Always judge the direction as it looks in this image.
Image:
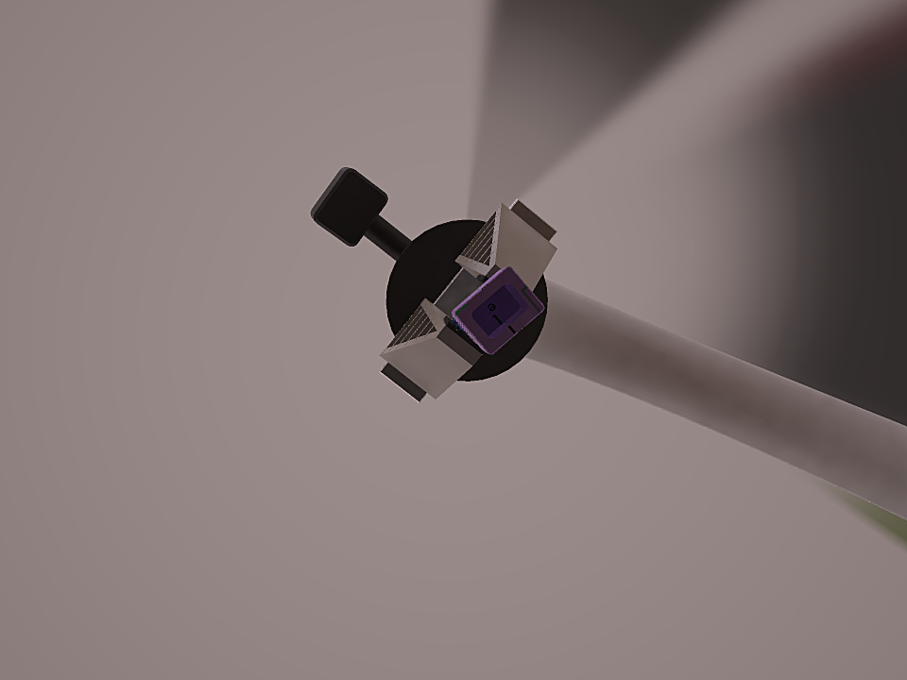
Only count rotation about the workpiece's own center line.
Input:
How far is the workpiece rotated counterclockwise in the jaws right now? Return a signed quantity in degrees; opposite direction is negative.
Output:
-10.6
